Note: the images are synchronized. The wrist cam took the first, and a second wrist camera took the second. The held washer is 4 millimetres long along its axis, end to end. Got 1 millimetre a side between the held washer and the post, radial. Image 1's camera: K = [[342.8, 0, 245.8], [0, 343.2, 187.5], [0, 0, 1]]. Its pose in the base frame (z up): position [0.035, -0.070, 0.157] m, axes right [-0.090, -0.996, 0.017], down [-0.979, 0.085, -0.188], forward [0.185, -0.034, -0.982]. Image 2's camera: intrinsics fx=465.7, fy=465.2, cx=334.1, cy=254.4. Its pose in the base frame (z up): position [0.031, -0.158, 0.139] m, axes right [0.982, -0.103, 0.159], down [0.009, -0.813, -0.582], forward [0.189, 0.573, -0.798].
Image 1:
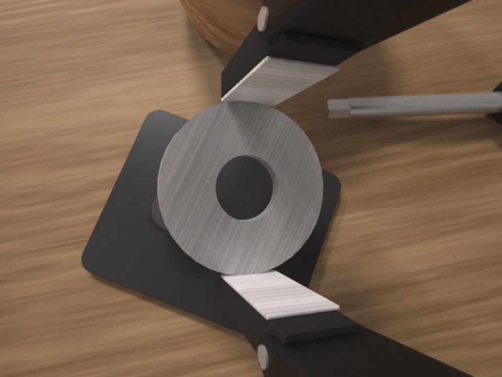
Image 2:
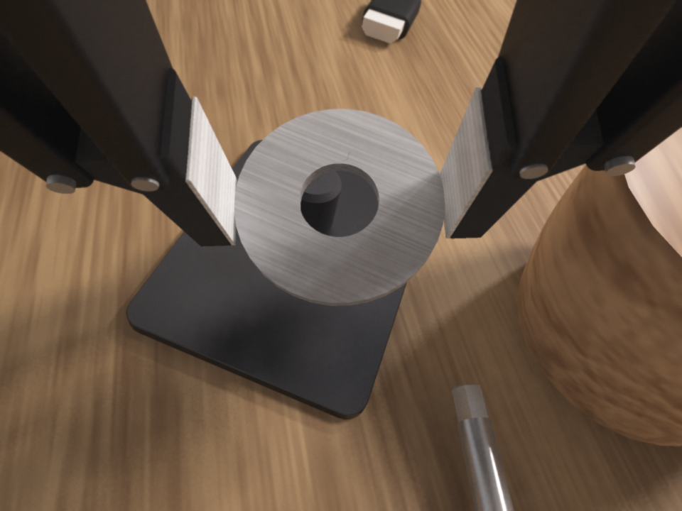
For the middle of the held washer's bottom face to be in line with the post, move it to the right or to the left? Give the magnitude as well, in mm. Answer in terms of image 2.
Left, 9.1 mm
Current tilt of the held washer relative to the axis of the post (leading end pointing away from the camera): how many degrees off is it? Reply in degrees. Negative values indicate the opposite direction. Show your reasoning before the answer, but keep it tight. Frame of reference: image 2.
If it were straight, the held washer would be seen about 43° from end-on
It's seen about 24° from end-on
Its back end leans 43 - 24 = 19° nearer to the camera, so its leading end points further from the camera
Answer: 19
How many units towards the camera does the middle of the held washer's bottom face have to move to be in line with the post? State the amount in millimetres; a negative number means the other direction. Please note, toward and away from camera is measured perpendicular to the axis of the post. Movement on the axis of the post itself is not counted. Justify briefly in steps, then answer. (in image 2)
Image 2: leading end at (339, 205), post at (314, 177)
Image 1: leading end at (243, 188), post at (171, 209)
Let g be the gap along the axis, d the offset away from image 2's camera, and s the offset to the right in image 2
s ≈ 9.1 mm
In image 2 it looks -6.3 mm out along the axis: 0.72 g + 0.7 d - 0.03 s = -6.3
In image 1 it looks -15.6 mm out along the axis: 0.23 g + 0.89 d + 0.39 s = -15.6
Solving: g = 16.8 mm, d = -25.8 mm
Answer: -25.8
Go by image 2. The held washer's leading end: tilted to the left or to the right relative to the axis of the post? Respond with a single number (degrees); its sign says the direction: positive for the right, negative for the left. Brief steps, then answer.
Leading end at (339, 205)
10 mm back along its center line: (338, 189)
If it were straight, that would be at (345, 179)
The difference has a component of 5.0 px to the left
At about 3.88 px/mm, that's 5.0 / 3.88 = 1.3 mm
Its back end leans asin(1.3 / 10) = 7° that way, so its leading end points to the right
Answer: 7
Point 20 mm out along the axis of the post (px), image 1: (159, 201)
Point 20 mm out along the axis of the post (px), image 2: (322, 130)
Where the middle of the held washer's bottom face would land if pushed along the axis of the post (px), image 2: (330, 242)
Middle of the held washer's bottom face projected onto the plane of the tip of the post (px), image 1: (243, 196)
